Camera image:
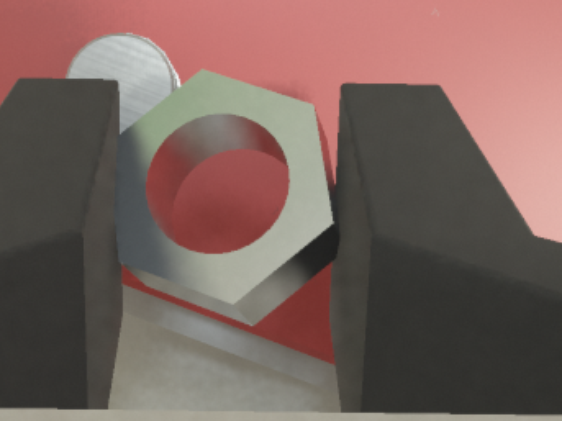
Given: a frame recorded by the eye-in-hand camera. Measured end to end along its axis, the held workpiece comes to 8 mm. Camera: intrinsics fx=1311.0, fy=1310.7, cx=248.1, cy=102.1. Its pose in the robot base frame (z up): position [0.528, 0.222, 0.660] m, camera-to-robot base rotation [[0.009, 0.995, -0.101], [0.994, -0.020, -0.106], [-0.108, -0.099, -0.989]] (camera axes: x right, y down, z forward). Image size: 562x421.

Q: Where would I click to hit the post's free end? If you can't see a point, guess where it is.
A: [119, 87]
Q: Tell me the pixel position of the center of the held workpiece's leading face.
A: [238, 213]
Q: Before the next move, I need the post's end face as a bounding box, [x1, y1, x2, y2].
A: [64, 32, 174, 142]
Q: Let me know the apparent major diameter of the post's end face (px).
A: 110 px
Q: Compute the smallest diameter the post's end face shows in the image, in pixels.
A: 109 px
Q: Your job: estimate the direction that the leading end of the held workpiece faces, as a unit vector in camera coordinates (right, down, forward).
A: [0.18, 0.35, 0.92]
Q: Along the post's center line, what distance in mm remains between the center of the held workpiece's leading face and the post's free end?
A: Unclear from nearly end-on: probably 0 to 13 mm. A side view would help.
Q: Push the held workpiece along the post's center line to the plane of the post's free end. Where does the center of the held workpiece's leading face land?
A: [237, 210]
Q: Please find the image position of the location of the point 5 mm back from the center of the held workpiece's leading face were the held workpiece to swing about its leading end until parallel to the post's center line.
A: [238, 215]
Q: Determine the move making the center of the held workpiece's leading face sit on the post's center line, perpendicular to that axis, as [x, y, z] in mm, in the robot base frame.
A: [-10.7, -10.0, 1.8]
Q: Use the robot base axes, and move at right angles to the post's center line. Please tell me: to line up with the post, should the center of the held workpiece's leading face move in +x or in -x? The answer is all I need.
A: -x
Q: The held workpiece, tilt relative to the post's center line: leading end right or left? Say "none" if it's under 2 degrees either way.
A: Right
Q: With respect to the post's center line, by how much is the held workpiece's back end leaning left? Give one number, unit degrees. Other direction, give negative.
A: 11
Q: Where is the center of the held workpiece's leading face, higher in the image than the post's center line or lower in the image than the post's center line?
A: Lower
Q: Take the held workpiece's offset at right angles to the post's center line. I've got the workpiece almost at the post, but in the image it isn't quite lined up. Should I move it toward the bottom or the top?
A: top
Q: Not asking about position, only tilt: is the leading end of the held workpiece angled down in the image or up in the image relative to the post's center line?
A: Down
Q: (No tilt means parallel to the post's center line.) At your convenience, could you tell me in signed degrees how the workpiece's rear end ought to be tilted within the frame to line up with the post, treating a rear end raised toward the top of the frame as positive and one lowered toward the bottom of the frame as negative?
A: -17°
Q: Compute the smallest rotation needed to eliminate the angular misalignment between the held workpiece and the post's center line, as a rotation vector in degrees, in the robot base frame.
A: [-11, 17, -2]
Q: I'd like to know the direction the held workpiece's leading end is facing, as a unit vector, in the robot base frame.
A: [0.25, 0.07, -0.96]
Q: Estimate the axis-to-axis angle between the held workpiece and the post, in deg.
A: 21 degrees
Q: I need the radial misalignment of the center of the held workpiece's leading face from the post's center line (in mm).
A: 14.8 mm
